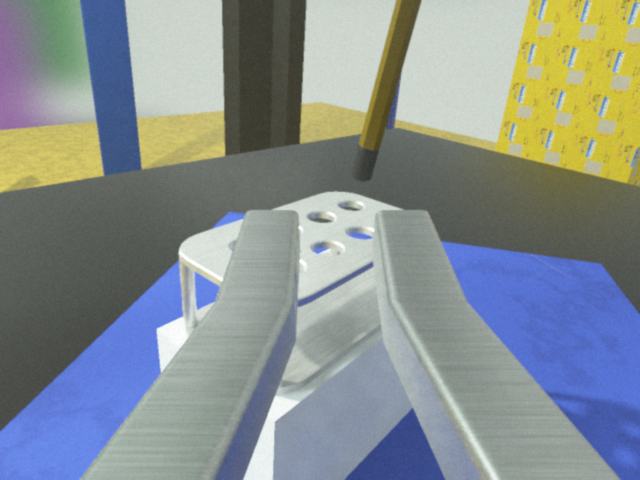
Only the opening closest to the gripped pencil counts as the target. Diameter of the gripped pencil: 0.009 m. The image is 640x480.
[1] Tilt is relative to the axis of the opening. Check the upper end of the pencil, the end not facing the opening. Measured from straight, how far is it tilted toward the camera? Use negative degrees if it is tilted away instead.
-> 2.9°

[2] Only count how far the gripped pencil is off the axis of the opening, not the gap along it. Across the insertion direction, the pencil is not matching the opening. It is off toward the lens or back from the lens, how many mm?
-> Toward the lens, 3.5 mm.

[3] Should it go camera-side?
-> No.

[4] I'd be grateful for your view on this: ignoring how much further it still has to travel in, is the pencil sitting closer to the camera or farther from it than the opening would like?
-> closer

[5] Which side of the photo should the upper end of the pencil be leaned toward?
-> The left.

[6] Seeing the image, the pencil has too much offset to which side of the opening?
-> The right

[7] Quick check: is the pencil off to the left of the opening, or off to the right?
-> It's off to the right.

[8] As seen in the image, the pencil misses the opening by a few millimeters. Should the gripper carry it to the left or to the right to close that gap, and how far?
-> To the left, 2.9 mm
